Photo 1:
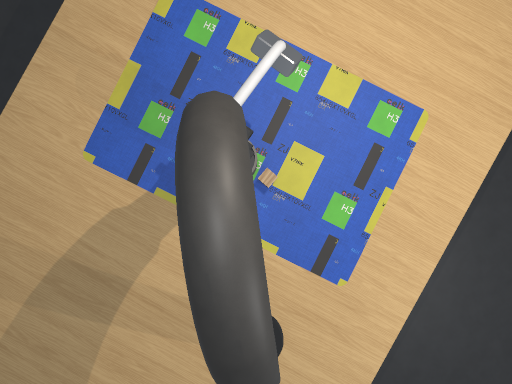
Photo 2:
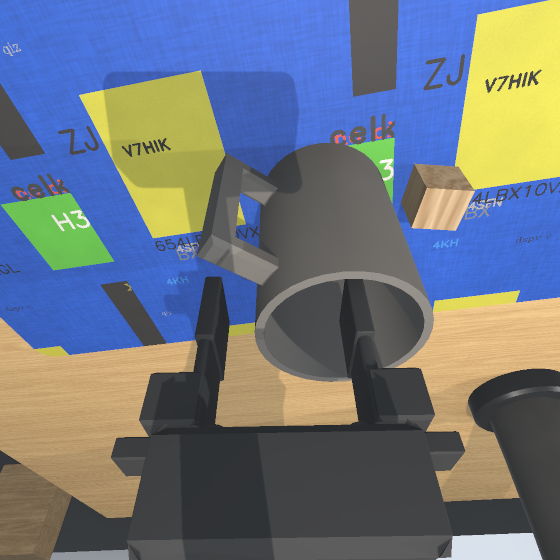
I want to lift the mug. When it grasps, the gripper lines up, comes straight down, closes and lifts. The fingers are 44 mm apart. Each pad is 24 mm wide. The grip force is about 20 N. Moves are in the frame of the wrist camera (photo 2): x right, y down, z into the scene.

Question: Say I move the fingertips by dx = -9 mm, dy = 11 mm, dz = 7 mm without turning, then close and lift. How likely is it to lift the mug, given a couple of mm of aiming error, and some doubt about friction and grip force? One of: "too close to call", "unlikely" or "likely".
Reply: likely

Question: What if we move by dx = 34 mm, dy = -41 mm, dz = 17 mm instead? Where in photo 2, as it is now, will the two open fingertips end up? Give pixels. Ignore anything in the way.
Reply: (311, 203) and (415, 201)

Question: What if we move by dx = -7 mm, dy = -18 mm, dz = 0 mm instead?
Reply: (208, 252) and (323, 250)
